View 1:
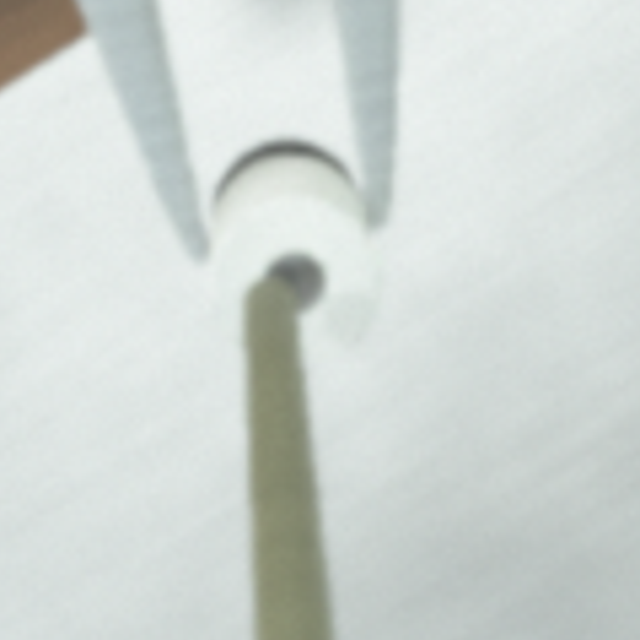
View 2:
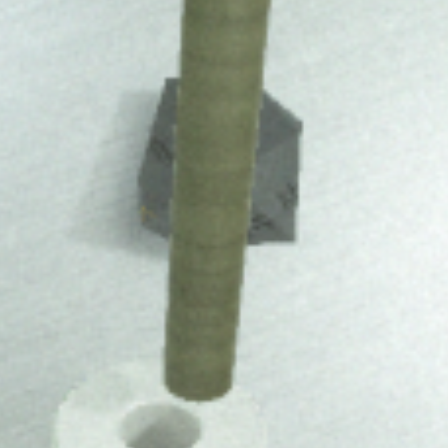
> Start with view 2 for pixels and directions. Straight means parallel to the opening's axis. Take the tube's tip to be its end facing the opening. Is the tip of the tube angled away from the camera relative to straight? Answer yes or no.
no

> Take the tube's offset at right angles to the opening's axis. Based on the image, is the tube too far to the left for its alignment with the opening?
No
